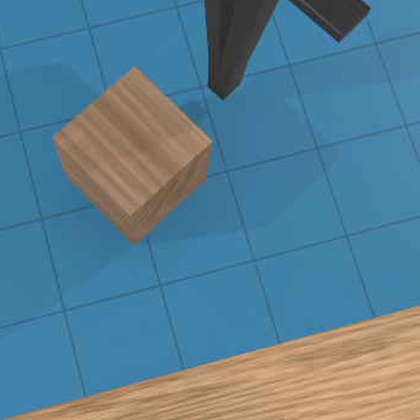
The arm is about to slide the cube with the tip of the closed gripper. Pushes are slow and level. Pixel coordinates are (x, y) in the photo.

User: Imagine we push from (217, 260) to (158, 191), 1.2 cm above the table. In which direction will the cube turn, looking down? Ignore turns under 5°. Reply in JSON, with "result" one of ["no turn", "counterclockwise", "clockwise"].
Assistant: {"result": "no turn"}
